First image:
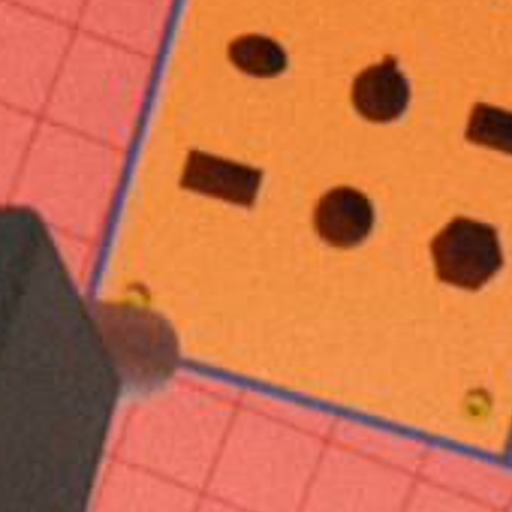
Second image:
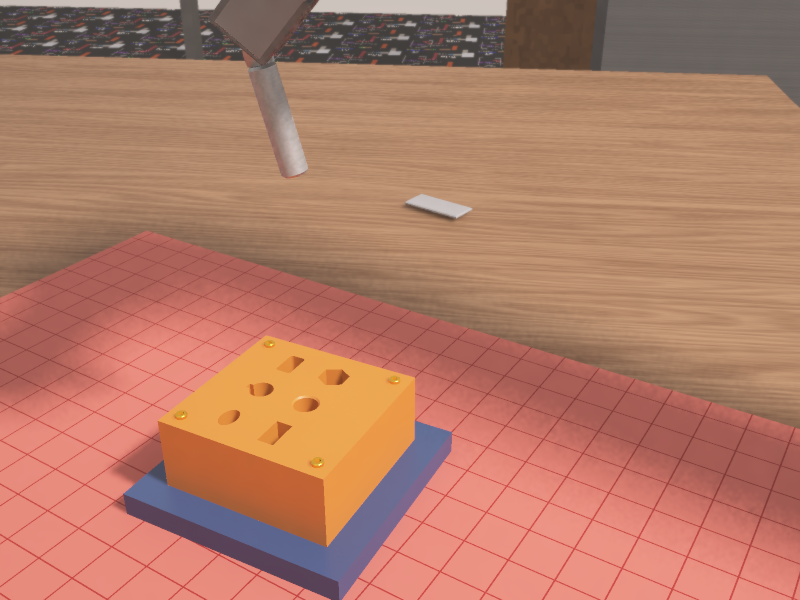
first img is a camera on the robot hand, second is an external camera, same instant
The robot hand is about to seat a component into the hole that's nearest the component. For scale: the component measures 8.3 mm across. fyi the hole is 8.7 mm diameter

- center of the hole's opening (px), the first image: (343, 216)
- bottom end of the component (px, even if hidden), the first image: (136, 353)
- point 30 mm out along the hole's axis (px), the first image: (291, 248)
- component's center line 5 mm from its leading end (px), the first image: (116, 352)
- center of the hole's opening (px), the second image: (305, 403)
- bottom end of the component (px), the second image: (295, 174)
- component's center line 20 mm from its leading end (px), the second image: (275, 109)
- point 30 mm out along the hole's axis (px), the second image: (301, 328)
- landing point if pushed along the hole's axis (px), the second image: (308, 404)
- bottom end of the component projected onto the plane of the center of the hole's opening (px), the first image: (339, 225)

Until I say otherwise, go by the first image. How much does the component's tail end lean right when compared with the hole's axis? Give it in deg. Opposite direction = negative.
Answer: 0

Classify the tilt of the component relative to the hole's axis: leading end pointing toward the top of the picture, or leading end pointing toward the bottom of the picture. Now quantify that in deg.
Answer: down, 14°

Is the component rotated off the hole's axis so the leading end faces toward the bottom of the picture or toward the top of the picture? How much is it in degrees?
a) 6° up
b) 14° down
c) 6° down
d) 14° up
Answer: b

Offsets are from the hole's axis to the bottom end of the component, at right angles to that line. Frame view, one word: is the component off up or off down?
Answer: down

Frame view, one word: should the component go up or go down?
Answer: up
